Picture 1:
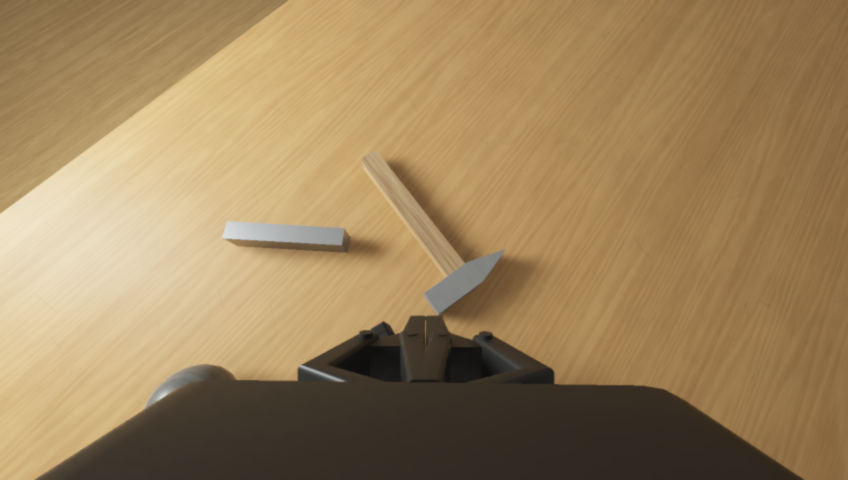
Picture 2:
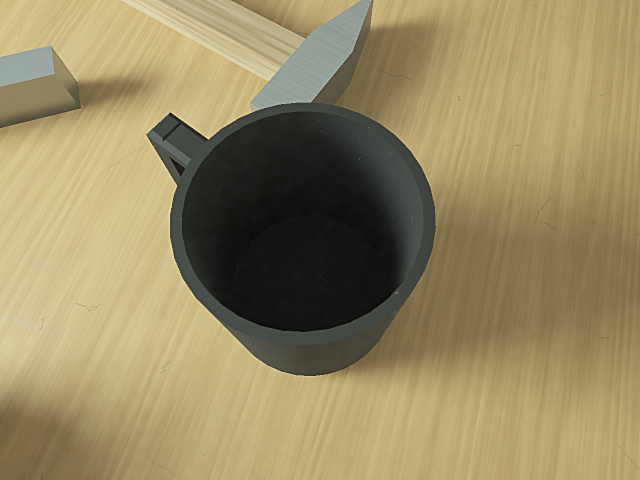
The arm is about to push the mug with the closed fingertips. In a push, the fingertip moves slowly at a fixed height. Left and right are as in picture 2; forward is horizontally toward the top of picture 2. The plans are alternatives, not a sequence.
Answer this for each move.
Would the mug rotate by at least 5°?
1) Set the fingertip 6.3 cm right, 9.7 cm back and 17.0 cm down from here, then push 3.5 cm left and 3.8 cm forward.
No
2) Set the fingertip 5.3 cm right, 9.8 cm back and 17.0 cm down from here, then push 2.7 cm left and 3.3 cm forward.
No
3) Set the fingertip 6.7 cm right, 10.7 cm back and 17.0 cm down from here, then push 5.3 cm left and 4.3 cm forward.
Yes
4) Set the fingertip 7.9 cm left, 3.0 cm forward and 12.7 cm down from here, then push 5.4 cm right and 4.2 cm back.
No
